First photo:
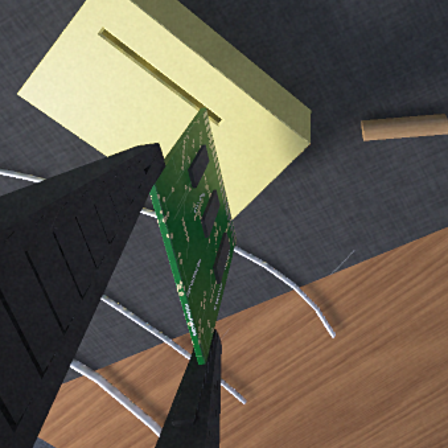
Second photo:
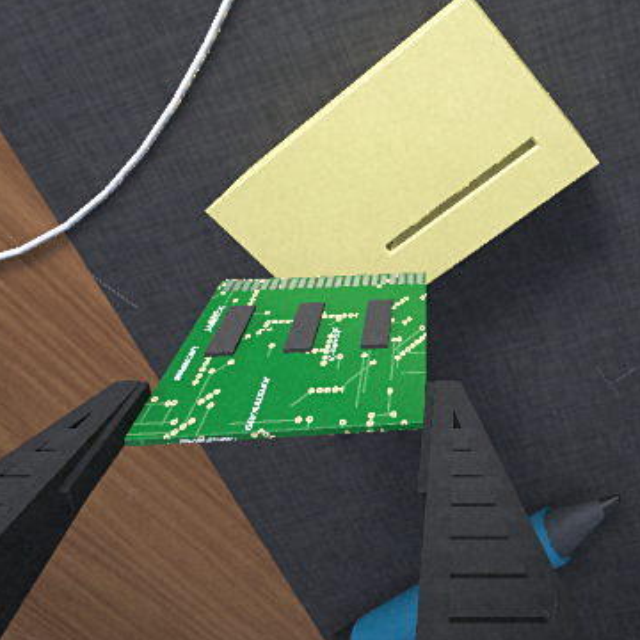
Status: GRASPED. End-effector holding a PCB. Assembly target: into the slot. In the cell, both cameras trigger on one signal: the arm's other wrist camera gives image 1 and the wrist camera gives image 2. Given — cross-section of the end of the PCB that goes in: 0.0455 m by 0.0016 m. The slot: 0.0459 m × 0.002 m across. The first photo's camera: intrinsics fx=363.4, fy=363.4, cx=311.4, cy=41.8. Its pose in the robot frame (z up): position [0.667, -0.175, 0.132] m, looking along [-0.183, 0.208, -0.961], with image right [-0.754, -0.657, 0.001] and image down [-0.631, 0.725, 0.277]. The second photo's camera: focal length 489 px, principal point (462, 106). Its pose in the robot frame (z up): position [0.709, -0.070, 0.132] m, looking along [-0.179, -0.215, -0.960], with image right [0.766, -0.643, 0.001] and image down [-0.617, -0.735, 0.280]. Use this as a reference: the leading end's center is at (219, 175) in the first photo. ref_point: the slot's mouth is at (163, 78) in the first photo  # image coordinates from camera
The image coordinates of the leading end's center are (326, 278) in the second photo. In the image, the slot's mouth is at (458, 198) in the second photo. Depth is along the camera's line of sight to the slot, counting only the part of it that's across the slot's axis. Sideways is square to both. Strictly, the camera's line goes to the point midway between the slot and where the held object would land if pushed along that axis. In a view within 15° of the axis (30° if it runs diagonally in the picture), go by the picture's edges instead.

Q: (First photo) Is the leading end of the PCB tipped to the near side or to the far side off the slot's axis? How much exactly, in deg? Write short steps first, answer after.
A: If it were straight, the PCB would be seen about 38° from end-on
It's seen about 34° from end-on
Its rear end leans 38 - 34 = 4° to the near side, so its leading end points to the far side
=> 4° to the far side
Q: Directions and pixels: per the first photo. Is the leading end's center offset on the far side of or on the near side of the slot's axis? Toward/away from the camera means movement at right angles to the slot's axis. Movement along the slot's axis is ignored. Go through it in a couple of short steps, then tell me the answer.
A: The first photo: leading end at (219, 175), slot at (163, 78)
The second photo: leading end at (326, 278), slot at (458, 198)
Let g be the gap along the axis, d the offset away from the first photo's camera, and s the offset to the right in the first photo
s ≈ 30.8 mm
In the first photo it looks 9.9 mm out along the axis: 0.51 g + 0.83 d - 0.21 s = 9.9
In the second photo it looks 18.3 mm out along the axis: 0.45 g - 0.59 d + 0.67 s = 18.3
Solving: g = 11.4 mm, d = 12.7 mm
=> far side
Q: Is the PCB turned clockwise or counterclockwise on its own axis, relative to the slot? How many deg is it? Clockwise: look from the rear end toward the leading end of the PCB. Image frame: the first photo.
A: 39° clockwise
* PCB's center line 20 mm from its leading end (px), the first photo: (201, 220)
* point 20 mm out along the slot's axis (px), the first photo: (133, 106)
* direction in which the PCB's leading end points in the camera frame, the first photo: [-0.02, -0.21, 0.98]
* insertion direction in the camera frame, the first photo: [0.00, -0.28, 0.96]
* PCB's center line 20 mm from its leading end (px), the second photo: (305, 346)
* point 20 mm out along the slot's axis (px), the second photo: (457, 244)
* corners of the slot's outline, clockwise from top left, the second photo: (384, 248), (532, 139), (537, 146), (389, 253)
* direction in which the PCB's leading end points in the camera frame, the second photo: [-0.07, -0.31, 0.95]
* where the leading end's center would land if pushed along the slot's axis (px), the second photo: (338, 250)
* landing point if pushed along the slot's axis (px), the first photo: (227, 154)
